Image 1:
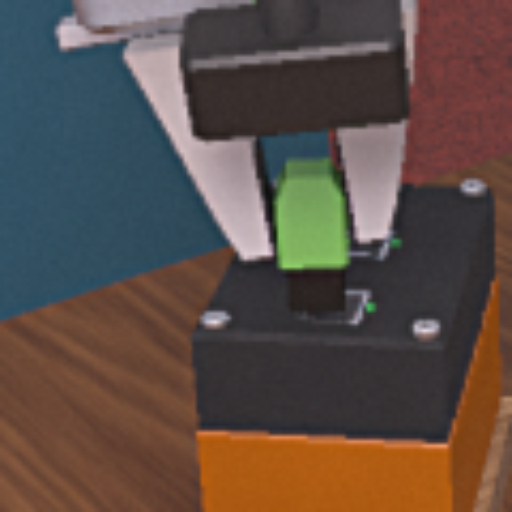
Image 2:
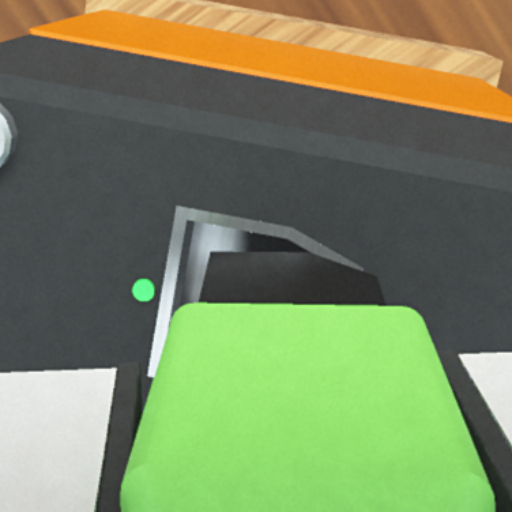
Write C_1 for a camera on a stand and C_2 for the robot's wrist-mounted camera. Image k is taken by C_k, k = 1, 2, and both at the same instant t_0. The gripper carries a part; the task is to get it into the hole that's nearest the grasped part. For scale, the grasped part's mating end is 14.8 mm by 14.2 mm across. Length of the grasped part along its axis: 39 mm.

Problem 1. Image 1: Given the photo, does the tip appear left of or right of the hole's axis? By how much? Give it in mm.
left, 3 mm
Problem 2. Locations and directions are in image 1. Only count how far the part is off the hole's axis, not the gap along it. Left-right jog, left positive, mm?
-3 mm
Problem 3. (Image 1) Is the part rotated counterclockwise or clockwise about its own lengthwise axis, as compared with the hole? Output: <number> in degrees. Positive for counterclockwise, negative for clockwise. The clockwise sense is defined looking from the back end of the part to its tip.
10
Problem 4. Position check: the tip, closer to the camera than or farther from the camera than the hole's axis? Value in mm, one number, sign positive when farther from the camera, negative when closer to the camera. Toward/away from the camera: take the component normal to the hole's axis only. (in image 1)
1
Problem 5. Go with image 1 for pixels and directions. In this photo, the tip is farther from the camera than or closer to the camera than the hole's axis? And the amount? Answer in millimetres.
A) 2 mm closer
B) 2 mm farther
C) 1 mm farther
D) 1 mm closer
C
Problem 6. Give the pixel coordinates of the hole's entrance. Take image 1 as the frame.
(330, 307)
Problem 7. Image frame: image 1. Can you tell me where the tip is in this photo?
(317, 301)
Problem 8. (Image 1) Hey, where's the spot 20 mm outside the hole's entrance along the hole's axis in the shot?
(326, 239)
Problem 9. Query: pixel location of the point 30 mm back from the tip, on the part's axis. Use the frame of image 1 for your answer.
(310, 199)
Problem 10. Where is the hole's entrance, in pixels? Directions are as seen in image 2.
(255, 310)
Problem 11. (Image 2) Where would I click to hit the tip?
(292, 325)
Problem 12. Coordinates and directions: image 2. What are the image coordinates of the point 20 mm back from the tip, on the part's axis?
(298, 462)
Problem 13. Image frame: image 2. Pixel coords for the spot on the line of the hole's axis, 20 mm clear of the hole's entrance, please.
(245, 437)
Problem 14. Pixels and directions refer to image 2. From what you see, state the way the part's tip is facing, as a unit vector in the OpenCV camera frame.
[0.05, -0.20, 0.98]
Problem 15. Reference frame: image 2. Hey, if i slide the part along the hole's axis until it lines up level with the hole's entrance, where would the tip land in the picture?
(292, 318)
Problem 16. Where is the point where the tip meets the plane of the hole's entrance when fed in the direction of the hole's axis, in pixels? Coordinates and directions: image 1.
(318, 306)
